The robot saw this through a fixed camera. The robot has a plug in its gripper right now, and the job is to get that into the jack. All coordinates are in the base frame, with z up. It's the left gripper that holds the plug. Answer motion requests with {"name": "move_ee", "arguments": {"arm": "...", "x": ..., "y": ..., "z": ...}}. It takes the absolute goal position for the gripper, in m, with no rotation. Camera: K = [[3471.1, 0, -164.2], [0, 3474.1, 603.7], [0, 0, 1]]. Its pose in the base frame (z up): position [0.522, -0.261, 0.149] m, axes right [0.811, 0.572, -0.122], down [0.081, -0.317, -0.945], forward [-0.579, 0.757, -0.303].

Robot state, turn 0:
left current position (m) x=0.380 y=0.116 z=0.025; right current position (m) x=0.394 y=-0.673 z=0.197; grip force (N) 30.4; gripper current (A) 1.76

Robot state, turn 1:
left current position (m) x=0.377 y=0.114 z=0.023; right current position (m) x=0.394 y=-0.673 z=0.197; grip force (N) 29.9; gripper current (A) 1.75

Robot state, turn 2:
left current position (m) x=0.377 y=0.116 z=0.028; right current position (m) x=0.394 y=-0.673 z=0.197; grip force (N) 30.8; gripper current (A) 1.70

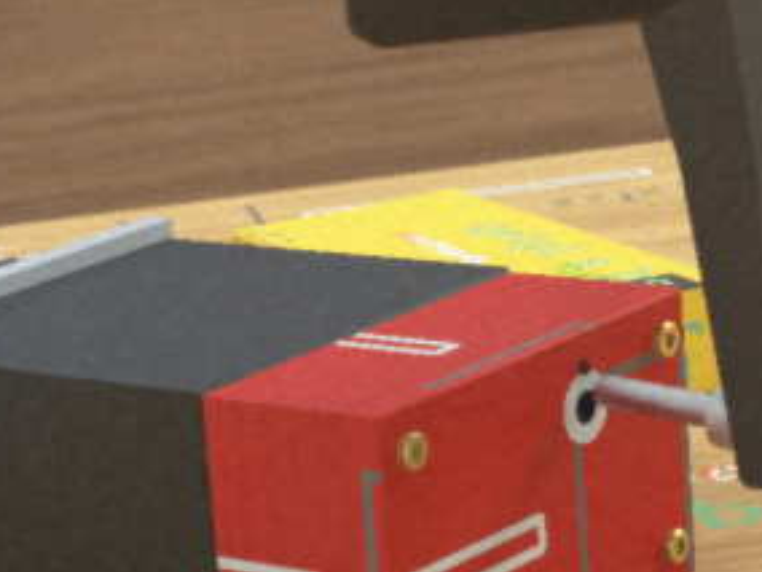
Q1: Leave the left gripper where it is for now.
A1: {"name": "move_ee", "arguments": {"arm": "left", "x": 0.377, "y": 0.116, "z": 0.028}}
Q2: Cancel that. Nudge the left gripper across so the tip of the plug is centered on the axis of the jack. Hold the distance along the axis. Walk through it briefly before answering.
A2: Now at x=0.377 y=0.116 z=0.028
Move by x=0.000 y=0.000 z=-0.002
x: 0.377 + 0.000 = 0.377
y: 0.116 + 0.000 = 0.116
z: 0.028 - 0.002 = 0.026
Final answer: {"name": "move_ee", "arguments": {"arm": "left", "x": 0.377, "y": 0.116, "z": 0.026}}
